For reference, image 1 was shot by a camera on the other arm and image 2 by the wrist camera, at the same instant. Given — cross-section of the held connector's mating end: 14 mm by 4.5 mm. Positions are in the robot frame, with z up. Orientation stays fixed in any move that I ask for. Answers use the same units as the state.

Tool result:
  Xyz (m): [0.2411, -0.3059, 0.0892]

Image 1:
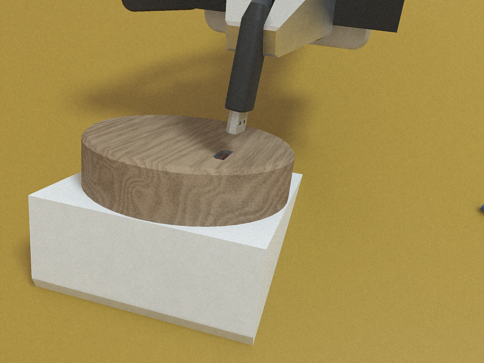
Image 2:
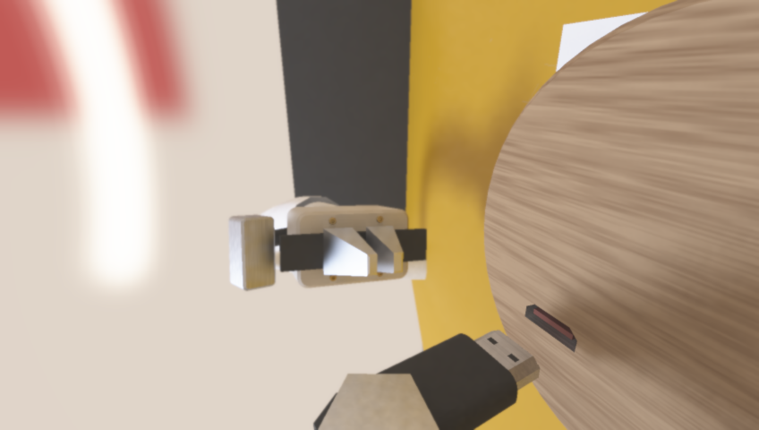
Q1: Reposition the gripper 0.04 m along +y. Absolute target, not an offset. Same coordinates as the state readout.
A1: [0.2411, -0.2659, 0.0892]
